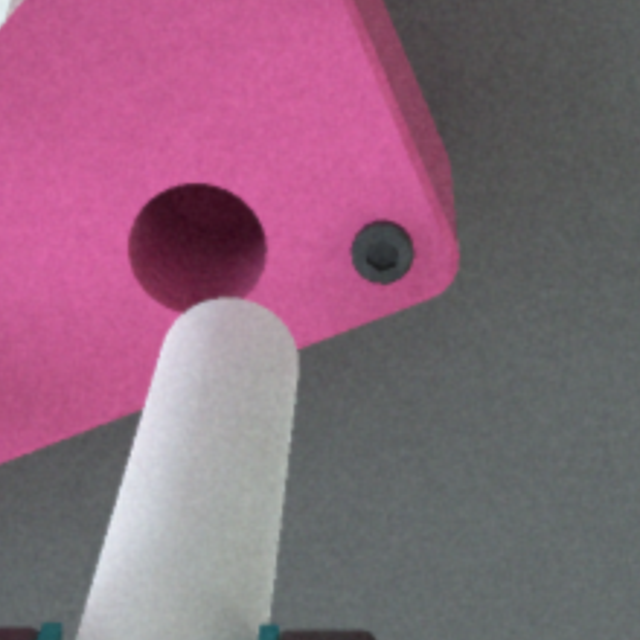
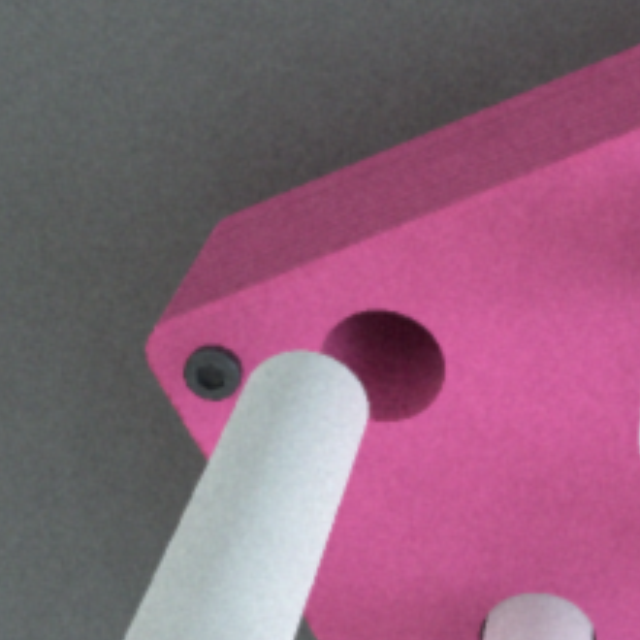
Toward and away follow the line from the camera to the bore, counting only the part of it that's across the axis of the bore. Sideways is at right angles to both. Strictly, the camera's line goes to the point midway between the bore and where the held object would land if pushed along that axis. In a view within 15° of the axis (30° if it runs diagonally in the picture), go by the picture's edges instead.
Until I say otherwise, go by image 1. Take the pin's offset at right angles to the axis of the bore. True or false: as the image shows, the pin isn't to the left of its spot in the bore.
True
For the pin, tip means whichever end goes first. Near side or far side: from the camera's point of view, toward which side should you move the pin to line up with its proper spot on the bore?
Near side
